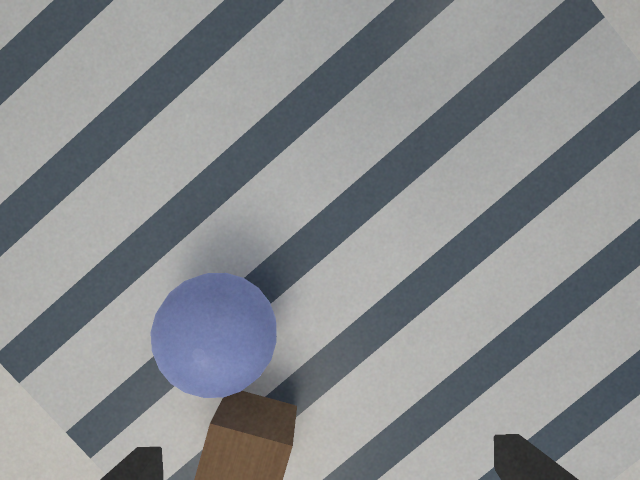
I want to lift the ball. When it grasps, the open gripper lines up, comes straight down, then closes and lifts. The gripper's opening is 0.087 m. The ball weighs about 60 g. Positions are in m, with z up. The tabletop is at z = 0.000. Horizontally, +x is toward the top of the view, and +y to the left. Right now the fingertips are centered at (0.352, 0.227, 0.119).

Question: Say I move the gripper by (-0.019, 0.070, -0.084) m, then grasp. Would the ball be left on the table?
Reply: Yes.

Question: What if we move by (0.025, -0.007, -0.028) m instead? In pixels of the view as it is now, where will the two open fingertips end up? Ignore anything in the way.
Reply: (214, 335) and (482, 326)

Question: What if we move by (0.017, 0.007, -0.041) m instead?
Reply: (183, 348) and (427, 339)

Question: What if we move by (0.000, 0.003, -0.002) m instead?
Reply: (153, 457) and (477, 446)

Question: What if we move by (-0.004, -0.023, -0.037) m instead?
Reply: (267, 409) and (515, 401)

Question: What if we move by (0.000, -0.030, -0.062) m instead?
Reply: (292, 371) and (505, 363)
